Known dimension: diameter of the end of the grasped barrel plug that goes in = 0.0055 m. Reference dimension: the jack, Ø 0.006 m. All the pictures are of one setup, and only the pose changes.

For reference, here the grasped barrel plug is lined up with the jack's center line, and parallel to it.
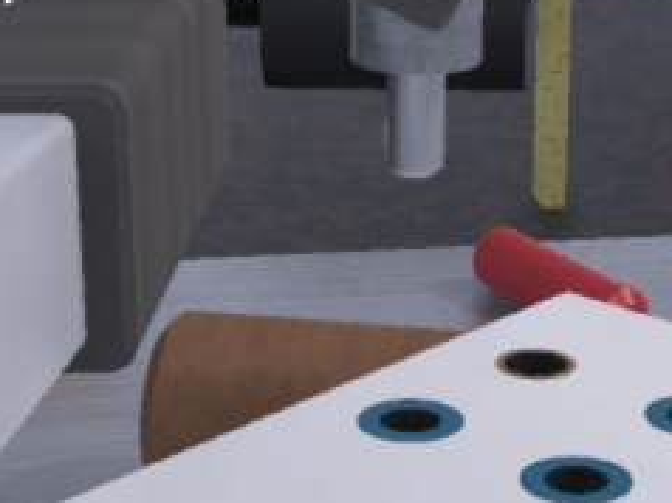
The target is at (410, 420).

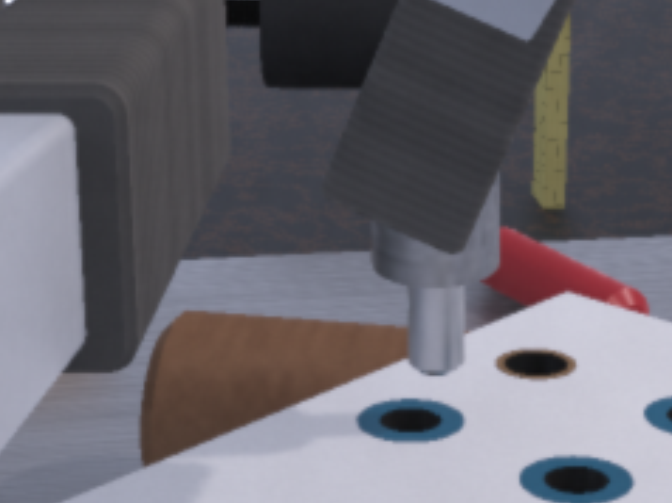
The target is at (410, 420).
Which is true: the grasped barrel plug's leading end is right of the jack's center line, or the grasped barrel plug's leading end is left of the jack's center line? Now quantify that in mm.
Right, 2.4 mm

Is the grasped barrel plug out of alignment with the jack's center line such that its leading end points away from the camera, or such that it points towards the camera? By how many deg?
Away, 5 degrees

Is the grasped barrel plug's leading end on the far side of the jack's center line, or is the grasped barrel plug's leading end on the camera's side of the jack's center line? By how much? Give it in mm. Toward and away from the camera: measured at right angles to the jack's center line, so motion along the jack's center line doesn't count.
Camera's side, 0.5 mm

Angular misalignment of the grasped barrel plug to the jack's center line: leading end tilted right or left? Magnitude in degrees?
Right, 1 degree

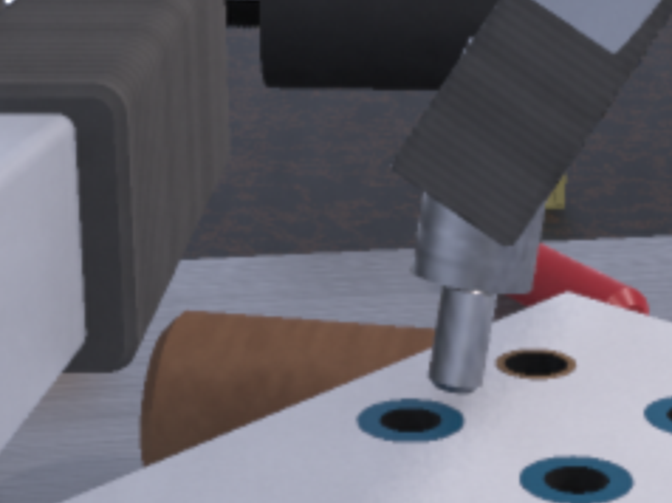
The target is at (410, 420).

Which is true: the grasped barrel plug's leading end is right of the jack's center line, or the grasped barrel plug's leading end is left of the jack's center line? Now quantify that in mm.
Right, 4.2 mm

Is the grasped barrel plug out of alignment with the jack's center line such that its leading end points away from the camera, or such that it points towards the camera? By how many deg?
Towards, 10 degrees

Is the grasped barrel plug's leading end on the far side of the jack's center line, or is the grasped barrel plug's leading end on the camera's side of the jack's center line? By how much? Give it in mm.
Far side, 4.7 mm

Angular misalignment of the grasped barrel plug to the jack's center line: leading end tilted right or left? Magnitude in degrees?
Left, 8 degrees

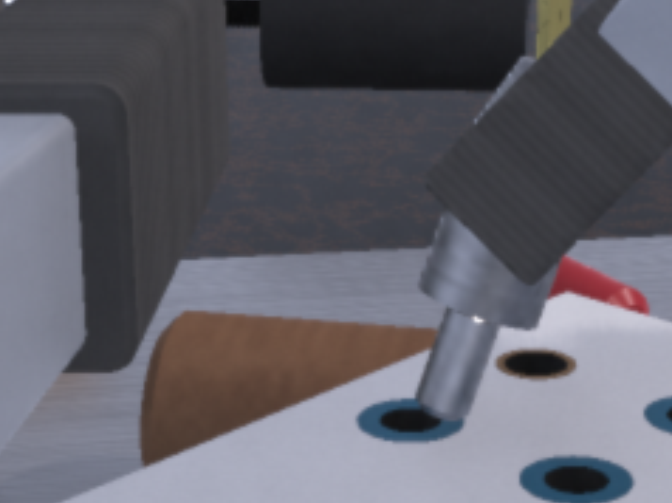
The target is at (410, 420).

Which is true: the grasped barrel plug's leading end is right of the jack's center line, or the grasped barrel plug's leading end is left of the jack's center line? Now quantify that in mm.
Right, 2.7 mm

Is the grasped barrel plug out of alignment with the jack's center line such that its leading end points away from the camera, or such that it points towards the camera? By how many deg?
Towards, 8 degrees

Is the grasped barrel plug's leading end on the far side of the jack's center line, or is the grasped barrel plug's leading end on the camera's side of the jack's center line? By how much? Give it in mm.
Camera's side, 3.7 mm

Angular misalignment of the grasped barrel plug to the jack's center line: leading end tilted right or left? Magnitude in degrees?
Left, 18 degrees

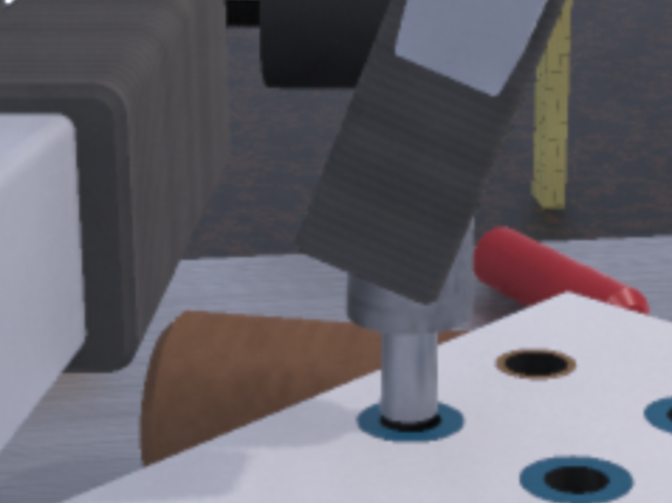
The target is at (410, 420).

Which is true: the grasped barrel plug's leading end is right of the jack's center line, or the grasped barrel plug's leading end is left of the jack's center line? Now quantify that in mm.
Left, 0.2 mm

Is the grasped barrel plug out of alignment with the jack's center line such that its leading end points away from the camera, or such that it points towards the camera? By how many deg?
0 degrees

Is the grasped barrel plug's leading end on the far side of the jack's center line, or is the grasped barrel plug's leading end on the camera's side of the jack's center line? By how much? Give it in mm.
Far side, 0.1 mm

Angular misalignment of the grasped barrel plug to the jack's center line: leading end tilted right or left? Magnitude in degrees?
0 degrees

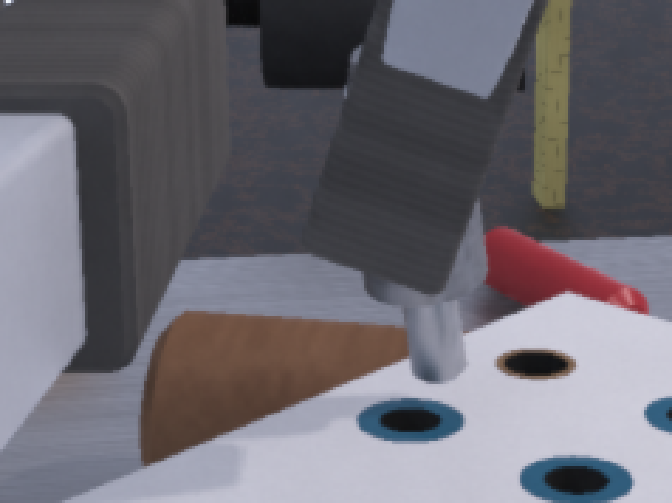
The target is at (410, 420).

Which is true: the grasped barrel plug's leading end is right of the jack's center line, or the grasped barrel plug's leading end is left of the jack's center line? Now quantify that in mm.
Right, 2.8 mm

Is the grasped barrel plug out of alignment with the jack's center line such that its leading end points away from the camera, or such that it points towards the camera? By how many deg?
Away, 9 degrees

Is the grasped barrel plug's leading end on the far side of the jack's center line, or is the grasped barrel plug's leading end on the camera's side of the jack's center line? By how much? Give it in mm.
Far side, 4.3 mm

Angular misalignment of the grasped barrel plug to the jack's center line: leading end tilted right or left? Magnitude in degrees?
Right, 8 degrees

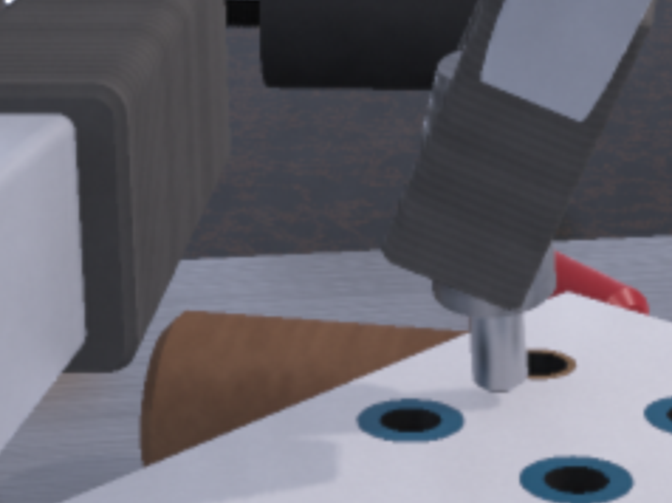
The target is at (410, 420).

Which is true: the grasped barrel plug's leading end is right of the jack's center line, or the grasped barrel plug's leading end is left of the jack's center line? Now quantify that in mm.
Right, 8.8 mm

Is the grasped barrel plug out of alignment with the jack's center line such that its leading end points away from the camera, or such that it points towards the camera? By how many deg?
Away, 10 degrees

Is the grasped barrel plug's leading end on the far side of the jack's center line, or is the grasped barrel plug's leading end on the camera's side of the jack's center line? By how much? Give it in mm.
Far side, 5.8 mm

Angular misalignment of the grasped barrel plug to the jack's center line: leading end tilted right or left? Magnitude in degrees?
Right, 5 degrees

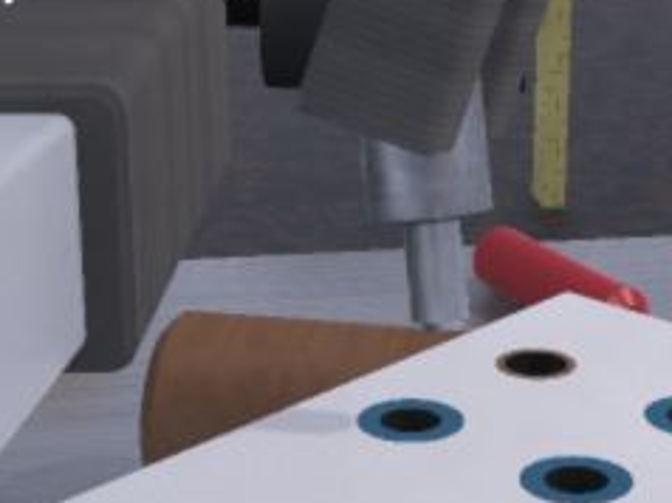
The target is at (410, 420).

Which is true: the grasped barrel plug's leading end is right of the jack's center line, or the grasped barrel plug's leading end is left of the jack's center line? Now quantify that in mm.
Right, 2.8 mm

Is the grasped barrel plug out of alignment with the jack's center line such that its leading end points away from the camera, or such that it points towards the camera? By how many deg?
Towards, 14 degrees

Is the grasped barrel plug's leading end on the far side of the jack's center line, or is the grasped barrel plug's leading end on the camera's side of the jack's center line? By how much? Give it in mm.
Camera's side, 0.5 mm

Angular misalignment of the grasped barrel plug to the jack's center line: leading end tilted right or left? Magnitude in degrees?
Right, 6 degrees
